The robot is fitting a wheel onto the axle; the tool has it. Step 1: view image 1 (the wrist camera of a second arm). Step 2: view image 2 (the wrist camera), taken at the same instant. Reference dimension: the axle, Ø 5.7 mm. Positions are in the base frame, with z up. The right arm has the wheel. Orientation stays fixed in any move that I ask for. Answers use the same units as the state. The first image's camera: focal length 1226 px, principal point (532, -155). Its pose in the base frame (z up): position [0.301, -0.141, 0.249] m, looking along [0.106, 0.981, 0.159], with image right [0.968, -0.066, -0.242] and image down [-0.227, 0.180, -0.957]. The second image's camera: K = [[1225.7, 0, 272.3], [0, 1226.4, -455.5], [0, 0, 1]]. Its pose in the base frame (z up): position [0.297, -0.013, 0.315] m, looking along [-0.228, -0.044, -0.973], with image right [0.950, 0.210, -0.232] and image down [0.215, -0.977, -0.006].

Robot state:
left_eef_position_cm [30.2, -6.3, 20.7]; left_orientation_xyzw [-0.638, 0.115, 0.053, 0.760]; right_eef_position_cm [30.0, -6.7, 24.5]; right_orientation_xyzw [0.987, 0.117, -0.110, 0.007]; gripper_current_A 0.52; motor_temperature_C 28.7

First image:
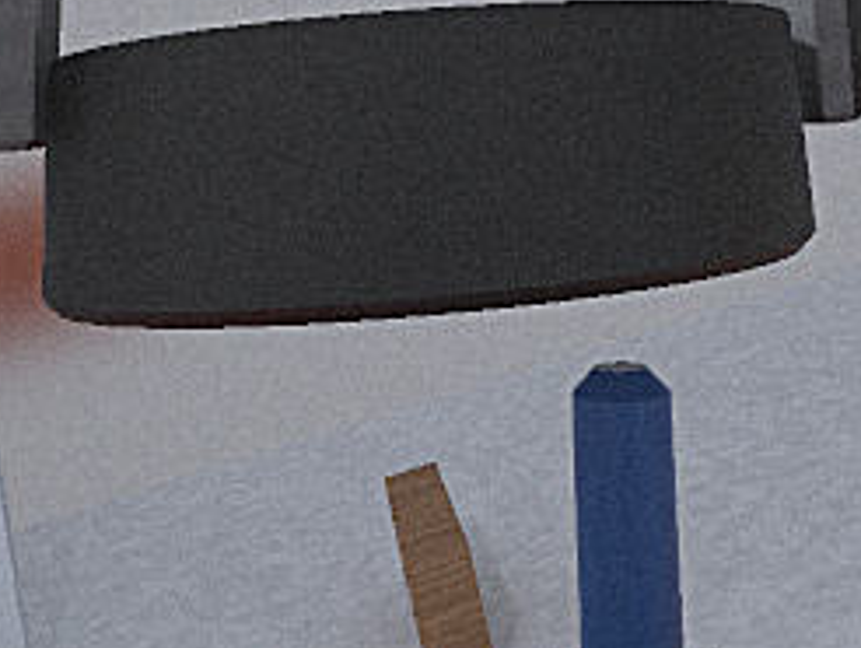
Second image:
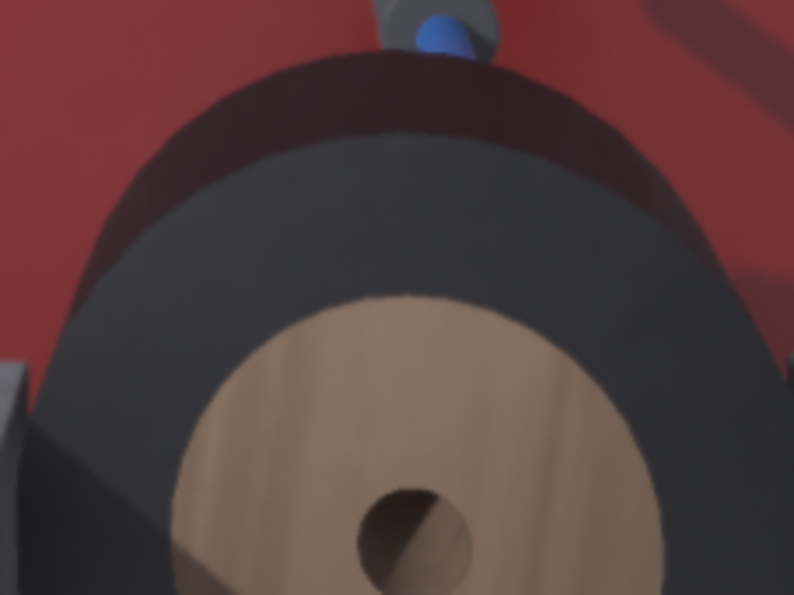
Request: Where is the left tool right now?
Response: [30.2, -6.3, 20.7]
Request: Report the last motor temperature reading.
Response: 28.7 C
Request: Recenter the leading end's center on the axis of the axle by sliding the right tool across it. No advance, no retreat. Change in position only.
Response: [1.0, 0.0, -0.2]
